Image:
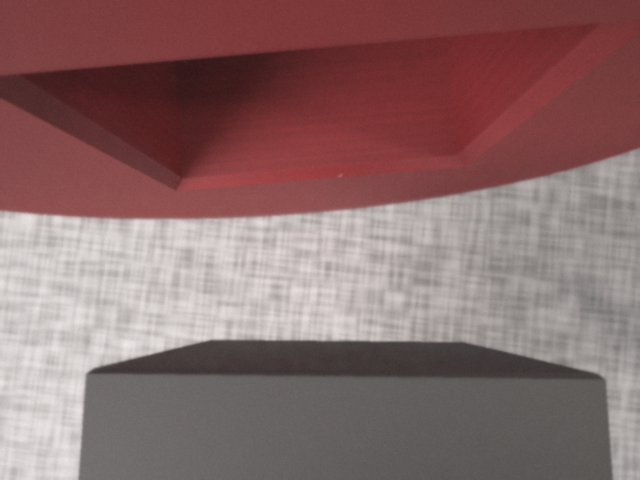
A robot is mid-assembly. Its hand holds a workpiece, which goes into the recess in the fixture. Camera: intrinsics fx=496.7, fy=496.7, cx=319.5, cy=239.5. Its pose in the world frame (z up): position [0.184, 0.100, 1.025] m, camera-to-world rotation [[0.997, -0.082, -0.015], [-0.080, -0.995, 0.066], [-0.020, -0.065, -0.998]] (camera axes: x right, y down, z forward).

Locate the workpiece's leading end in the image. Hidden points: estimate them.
(338, 350)
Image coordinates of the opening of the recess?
(316, 140)
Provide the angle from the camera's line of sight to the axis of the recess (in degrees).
75 degrees
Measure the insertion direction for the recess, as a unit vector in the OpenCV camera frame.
[-0.08, -0.99, 0.07]
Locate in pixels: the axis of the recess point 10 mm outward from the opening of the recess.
(322, 210)
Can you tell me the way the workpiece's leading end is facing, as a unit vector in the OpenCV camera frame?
[0.01, -0.99, 0.14]
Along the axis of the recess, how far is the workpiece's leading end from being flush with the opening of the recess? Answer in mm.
31 mm
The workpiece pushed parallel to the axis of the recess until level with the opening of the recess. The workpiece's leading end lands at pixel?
(322, 154)
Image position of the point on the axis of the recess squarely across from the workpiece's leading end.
(334, 360)
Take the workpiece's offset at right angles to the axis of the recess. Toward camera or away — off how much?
9 mm away from the camera.
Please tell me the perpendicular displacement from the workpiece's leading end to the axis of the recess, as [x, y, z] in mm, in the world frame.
[-0.8, 0.0, 8.8]
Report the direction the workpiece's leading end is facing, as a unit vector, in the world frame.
[0.09, 0.99, -0.08]
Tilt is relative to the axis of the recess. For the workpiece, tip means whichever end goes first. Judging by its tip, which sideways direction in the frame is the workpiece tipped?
Right
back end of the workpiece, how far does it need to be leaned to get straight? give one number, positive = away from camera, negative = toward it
+4°
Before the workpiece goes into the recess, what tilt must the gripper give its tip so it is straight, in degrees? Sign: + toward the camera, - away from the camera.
+4°
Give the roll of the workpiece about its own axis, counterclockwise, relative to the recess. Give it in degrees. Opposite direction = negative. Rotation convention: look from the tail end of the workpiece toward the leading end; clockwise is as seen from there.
0
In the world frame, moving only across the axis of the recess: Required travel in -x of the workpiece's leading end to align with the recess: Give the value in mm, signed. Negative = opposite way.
+1
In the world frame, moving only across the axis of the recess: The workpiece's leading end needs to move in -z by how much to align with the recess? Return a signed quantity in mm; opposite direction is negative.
-9
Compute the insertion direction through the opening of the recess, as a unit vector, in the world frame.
[0.00, 1.00, 0.00]
